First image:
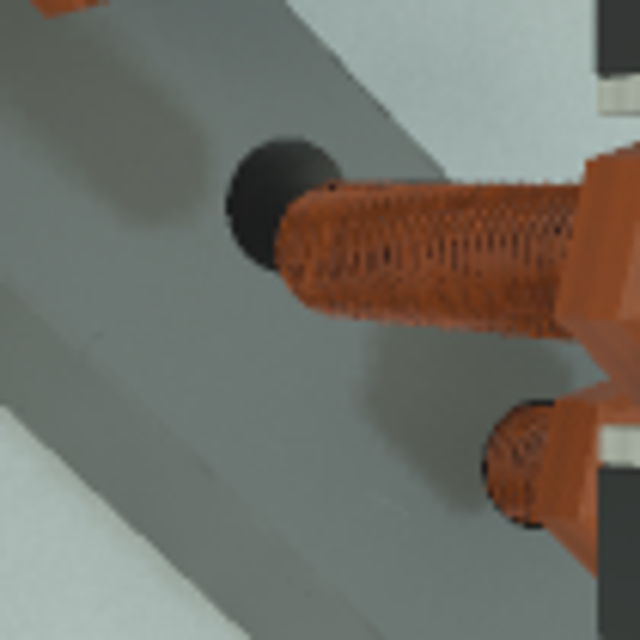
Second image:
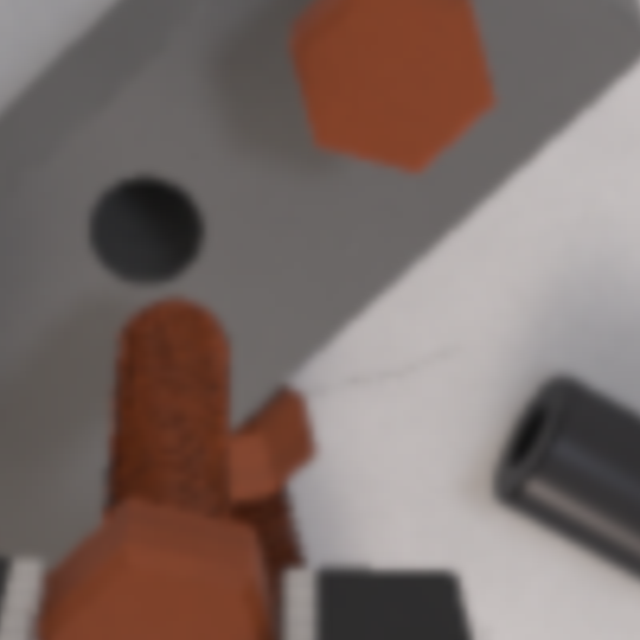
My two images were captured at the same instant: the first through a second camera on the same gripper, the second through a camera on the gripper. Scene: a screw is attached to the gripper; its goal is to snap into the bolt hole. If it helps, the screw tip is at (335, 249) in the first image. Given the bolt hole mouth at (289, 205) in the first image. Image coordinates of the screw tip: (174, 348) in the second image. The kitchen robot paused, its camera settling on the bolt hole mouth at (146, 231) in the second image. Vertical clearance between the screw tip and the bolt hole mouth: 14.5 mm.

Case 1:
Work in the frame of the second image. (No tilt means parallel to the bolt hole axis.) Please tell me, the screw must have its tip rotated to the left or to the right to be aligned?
To the right.
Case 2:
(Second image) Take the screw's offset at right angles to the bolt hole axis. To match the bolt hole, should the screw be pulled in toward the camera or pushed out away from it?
Pulled in
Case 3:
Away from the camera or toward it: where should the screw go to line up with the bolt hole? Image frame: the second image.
Toward it
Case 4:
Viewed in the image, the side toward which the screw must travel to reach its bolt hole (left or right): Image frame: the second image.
Left
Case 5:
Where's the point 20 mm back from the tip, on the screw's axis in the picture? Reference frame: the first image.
(493, 257)
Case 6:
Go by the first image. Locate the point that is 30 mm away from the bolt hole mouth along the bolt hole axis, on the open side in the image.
(507, 192)
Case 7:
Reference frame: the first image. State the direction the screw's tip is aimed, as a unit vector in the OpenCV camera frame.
[-0.49, -0.03, 0.87]
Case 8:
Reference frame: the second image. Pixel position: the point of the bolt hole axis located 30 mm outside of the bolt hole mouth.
(118, 390)
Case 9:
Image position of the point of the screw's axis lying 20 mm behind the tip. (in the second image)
(169, 468)
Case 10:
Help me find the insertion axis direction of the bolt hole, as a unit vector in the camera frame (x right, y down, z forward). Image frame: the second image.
[-0.01, -0.31, 0.95]
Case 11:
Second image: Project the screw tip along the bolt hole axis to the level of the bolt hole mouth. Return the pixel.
(183, 273)
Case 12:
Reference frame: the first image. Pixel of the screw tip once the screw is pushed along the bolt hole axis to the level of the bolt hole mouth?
(241, 251)
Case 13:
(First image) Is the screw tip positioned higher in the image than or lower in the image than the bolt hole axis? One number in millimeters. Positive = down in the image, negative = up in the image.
2.7
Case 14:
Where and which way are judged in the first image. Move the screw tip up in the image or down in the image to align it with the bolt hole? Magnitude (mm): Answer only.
2.7 mm up
